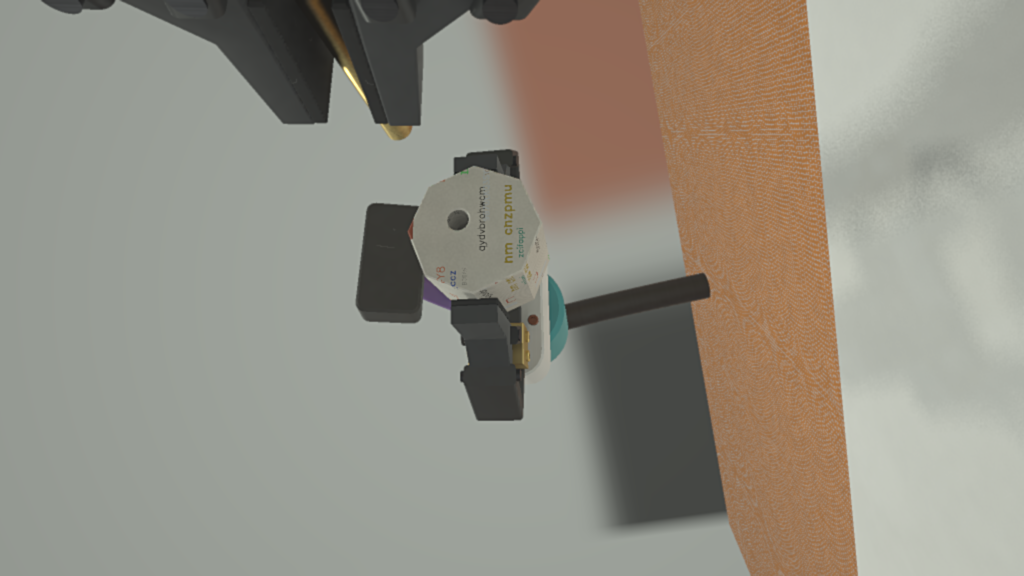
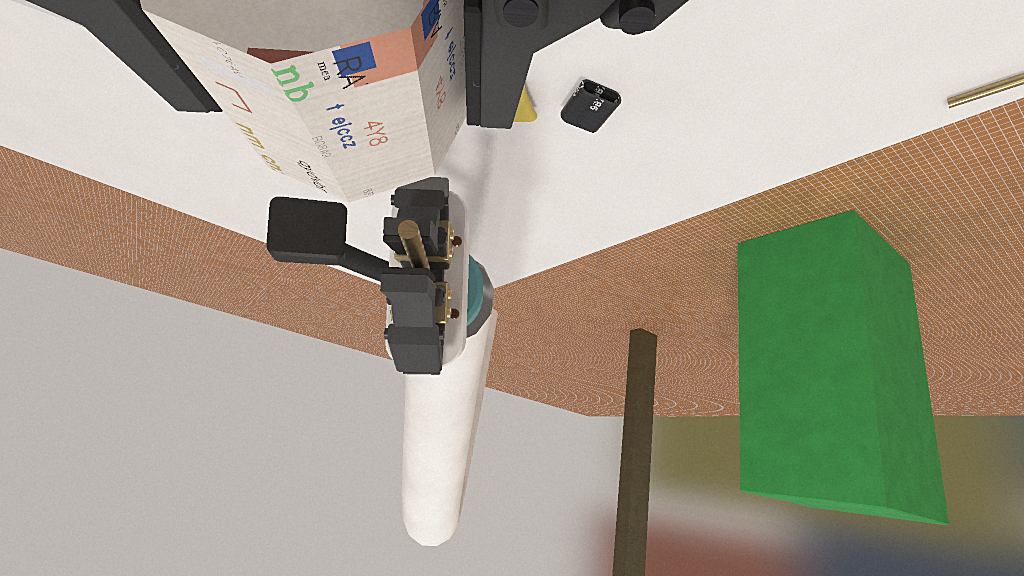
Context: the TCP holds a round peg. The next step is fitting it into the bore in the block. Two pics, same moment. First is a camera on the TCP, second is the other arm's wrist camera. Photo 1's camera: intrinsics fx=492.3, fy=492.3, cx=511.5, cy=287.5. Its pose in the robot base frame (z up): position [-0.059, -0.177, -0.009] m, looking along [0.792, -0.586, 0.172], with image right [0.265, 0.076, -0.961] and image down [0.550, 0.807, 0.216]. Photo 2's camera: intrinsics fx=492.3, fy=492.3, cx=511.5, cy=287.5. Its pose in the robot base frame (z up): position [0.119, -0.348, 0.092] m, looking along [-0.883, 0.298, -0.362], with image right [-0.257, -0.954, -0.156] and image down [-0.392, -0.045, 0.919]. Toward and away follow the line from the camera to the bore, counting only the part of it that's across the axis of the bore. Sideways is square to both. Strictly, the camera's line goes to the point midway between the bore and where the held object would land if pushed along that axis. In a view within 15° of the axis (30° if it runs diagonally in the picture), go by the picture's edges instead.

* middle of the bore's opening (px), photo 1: (457, 219)
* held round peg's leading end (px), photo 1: (399, 128)
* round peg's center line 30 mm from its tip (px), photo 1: (334, 26)
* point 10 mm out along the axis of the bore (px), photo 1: (449, 206)
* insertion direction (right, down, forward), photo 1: [0.14, 0.26, 0.96]
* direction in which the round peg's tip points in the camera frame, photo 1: [0.14, 0.26, 0.96]
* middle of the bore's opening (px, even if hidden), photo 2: (373, 127)
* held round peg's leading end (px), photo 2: (408, 229)
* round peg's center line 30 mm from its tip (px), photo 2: (419, 261)
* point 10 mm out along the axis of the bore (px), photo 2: (382, 153)
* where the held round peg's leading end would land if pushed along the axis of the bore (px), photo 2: (374, 129)
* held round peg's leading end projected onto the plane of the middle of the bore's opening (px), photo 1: (456, 219)
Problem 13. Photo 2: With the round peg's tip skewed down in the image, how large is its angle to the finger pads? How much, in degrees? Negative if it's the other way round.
-11
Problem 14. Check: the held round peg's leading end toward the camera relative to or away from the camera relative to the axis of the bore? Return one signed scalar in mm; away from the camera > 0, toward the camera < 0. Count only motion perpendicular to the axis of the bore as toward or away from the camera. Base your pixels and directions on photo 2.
-1
